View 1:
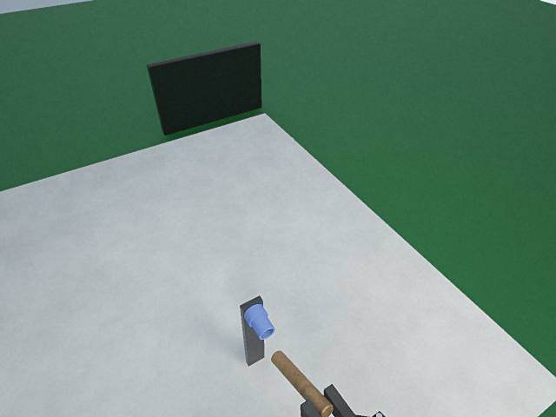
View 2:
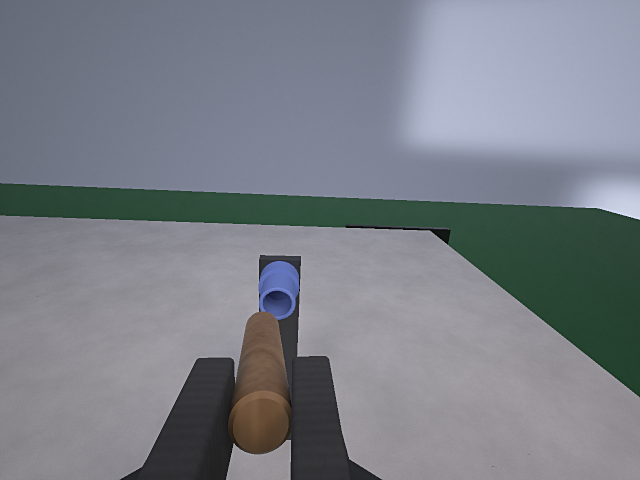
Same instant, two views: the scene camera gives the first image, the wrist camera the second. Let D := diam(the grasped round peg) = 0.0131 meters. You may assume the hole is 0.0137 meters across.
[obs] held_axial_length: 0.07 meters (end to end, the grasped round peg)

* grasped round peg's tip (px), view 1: [276, 355]
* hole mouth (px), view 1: [267, 333]
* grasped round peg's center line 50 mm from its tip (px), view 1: [311, 394]
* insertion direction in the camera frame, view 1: [-0.51, -0.61, 0.61]
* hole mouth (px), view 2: [277, 304]
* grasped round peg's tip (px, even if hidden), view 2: [262, 326]
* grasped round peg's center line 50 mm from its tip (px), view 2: [261, 381]
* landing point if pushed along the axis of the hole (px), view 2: [267, 297]
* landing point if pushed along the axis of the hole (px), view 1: [263, 334]
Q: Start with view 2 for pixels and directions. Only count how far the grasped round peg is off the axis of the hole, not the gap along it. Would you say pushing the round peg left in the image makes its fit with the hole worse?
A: Yes
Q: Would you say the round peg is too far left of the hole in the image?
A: Yes
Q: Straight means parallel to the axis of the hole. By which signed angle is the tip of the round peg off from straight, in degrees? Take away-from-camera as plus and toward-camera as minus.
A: +18°
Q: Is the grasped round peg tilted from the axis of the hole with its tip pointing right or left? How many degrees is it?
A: left, 3 degrees
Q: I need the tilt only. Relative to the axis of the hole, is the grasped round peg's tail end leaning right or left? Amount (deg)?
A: right, 3 degrees
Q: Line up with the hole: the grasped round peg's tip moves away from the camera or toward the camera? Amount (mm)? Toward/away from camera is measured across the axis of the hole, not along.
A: away, 3 mm
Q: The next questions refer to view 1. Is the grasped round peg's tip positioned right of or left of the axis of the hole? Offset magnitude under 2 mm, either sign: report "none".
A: left
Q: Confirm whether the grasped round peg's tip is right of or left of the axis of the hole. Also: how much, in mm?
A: left, 4 mm
